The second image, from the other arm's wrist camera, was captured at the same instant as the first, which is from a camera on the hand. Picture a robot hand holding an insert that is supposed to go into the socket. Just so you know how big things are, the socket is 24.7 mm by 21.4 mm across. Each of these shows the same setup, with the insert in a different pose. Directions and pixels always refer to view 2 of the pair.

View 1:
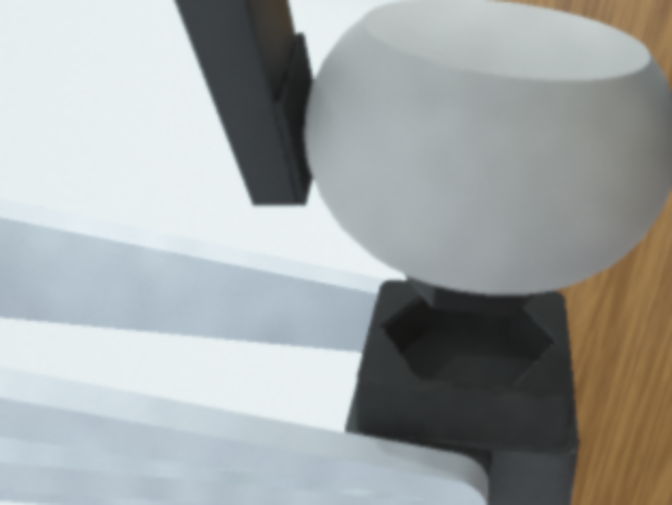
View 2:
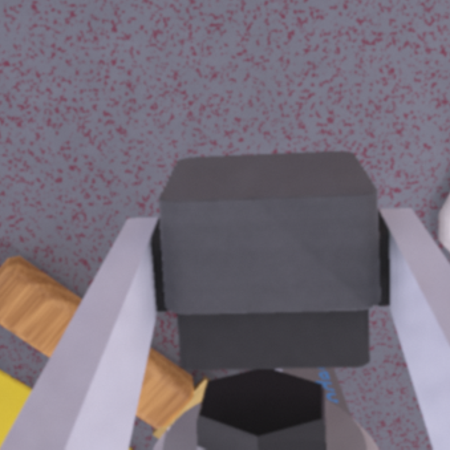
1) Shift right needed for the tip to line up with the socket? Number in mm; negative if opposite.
2.1
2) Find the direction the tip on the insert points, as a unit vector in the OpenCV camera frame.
[-0.05, -0.98, -0.21]
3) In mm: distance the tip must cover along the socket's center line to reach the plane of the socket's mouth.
11.0 mm

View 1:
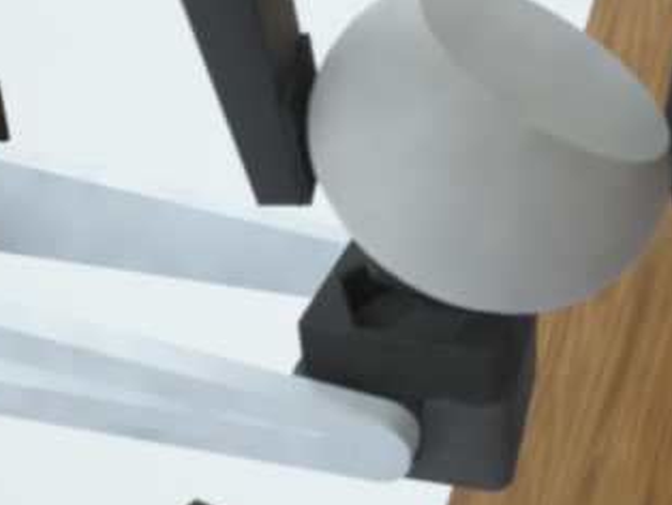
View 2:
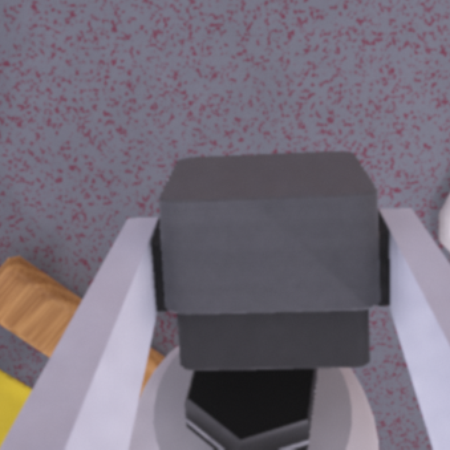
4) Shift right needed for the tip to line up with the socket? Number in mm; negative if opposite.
3.4
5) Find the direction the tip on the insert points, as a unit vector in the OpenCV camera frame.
[-0.05, -0.76, -0.65]
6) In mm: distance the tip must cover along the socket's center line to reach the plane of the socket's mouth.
8.2 mm

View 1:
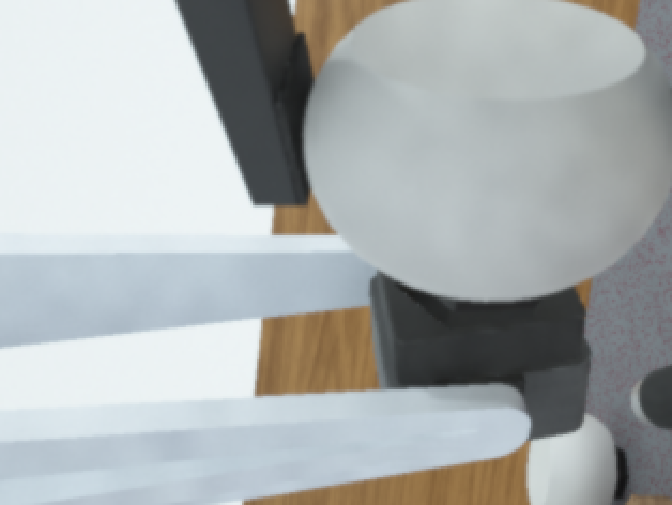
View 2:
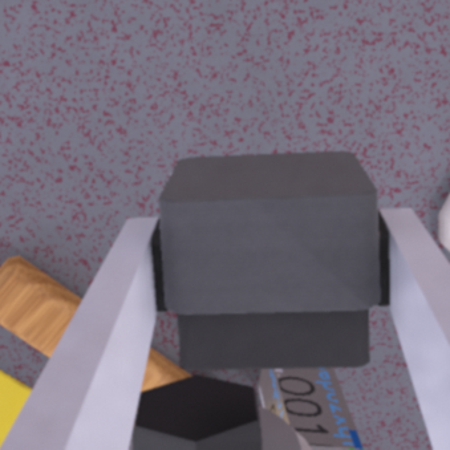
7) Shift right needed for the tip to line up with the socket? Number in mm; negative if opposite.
12.1
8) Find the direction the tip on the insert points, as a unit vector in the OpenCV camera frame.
[-0.06, -0.98, -0.19]
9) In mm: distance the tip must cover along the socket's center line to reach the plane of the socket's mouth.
11.2 mm
